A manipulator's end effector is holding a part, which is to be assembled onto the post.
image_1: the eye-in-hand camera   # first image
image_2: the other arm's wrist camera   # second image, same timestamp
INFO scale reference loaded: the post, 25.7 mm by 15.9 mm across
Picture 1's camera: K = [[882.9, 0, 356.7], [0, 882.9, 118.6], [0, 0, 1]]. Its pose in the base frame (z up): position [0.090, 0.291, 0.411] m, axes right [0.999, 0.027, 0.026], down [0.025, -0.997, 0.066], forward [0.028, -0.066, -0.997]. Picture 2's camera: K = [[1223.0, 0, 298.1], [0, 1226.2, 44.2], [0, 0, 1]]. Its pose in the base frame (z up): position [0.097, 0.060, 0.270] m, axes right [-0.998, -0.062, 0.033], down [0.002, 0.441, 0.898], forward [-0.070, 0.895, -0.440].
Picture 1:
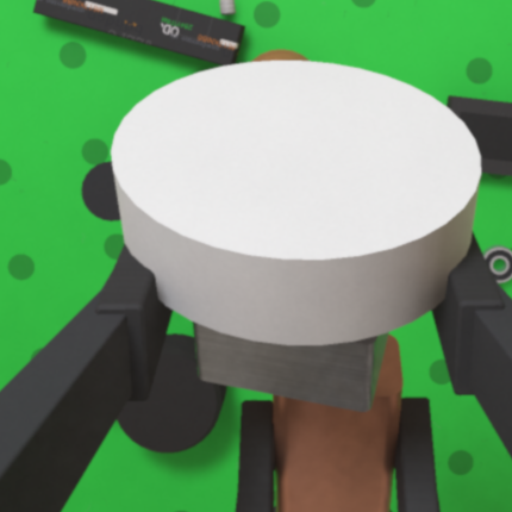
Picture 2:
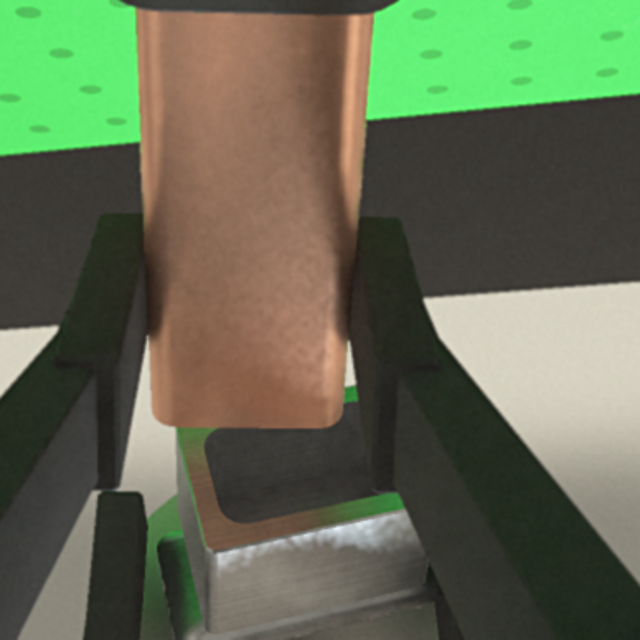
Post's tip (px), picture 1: x=337, y=364
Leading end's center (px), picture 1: x=297, y=348
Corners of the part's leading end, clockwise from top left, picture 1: x=234, y=291, x=392, y=319, x=370, y=414, x=195, y=380
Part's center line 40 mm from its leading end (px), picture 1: x=297, y=184
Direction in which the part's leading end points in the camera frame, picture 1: [-0.04, 0.82, 0.58]
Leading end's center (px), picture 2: x=303, y=459
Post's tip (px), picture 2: x=247, y=381
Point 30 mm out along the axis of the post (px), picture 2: x=245, y=520
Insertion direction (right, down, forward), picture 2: [0.04, -0.84, -0.54]
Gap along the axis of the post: 10.2 mm
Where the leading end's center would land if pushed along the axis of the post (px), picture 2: x=306, y=408
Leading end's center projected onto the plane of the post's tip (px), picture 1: x=297, y=383
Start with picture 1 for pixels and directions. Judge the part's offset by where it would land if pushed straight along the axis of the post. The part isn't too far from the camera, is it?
No, it isn't.
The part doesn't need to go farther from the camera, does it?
Yes, it does.
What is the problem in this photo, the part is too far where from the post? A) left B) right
A
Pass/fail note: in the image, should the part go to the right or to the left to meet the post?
To the right
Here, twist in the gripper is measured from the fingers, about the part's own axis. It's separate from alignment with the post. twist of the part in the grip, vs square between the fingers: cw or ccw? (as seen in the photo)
cw
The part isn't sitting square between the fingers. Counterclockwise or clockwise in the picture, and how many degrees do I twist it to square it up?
Counterclockwise, 14°
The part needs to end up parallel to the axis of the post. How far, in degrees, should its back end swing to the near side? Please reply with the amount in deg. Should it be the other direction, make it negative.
0
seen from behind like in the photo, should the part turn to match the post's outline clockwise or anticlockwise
anticlockwise
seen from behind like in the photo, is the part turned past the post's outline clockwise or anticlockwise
clockwise
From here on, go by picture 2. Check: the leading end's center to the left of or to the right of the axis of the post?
Right
